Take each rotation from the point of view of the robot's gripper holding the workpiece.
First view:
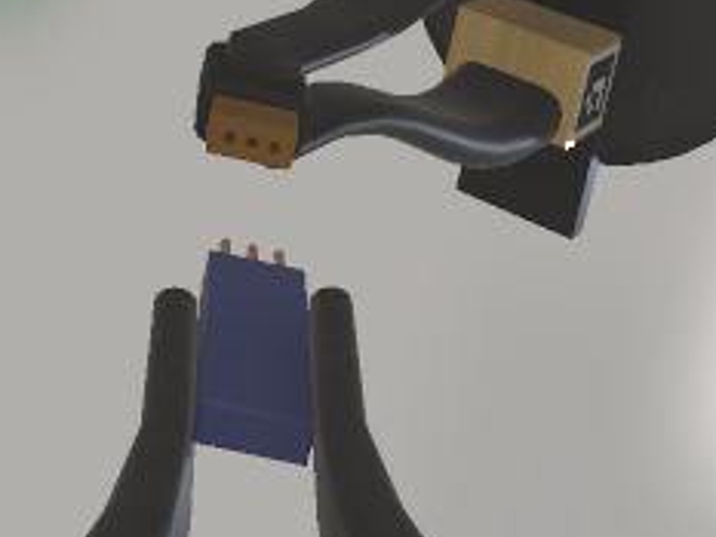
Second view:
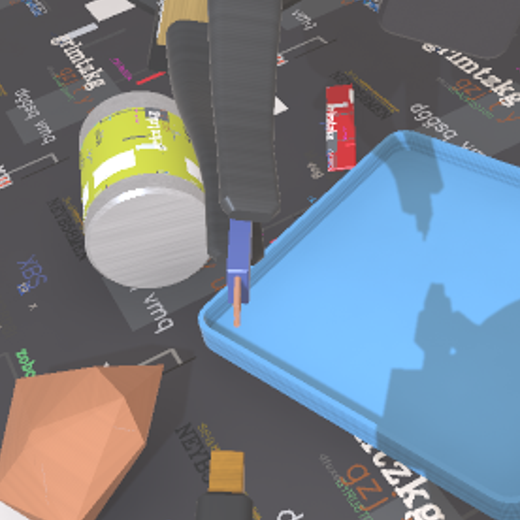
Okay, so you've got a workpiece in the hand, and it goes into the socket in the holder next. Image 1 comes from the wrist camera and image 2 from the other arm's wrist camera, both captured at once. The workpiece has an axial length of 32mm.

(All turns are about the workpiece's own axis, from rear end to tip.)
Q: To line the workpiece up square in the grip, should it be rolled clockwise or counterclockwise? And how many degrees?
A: counterclockwise, 13°
